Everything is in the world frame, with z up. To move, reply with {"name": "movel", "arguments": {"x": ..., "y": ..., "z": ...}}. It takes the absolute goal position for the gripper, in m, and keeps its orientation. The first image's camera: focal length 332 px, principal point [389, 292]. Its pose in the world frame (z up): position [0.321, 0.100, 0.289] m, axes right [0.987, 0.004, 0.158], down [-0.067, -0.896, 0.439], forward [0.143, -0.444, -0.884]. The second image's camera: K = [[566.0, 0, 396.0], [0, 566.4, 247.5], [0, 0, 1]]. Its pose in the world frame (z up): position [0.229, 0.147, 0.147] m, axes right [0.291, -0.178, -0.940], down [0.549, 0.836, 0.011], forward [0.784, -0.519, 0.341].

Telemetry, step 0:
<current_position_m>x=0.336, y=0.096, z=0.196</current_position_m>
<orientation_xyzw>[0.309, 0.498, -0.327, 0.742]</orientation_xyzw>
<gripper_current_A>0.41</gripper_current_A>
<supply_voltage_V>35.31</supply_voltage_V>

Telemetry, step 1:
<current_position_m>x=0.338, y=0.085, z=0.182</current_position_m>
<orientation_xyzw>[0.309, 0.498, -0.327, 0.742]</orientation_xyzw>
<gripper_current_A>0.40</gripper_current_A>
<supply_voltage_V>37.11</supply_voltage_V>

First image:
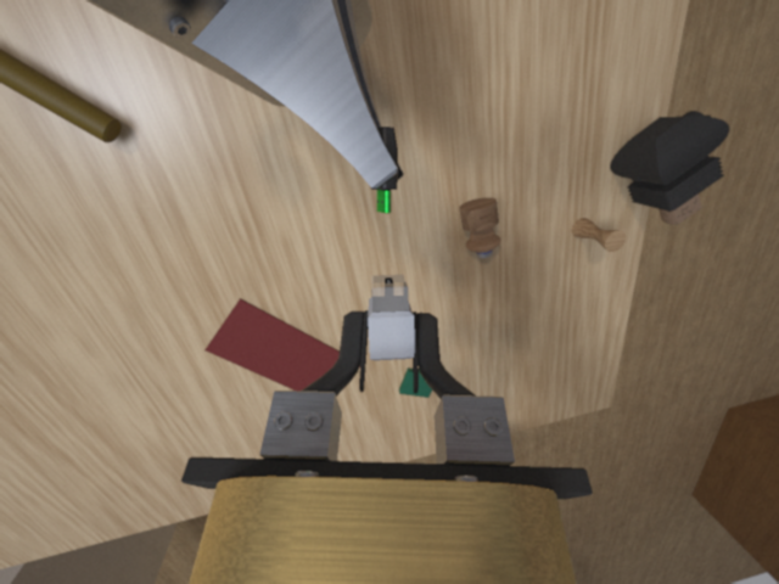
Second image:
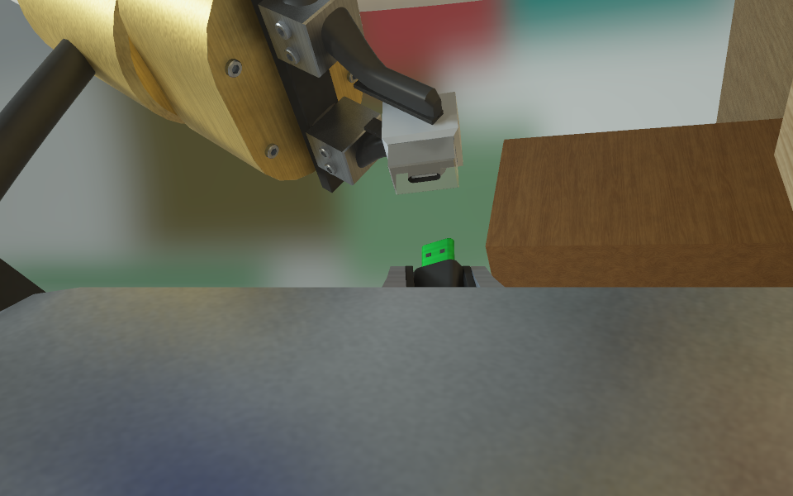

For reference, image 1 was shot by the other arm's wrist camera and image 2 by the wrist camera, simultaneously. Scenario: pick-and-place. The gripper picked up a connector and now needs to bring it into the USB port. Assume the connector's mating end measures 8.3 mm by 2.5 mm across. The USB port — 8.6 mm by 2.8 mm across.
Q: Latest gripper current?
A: 0.40 A
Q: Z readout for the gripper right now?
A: 0.182 m
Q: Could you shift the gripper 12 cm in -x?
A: {"name": "movel", "arguments": {"x": 0.218, "y": 0.085, "z": 0.182}}
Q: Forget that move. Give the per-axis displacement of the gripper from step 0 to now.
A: x=0.002, y=-0.011, z=-0.014
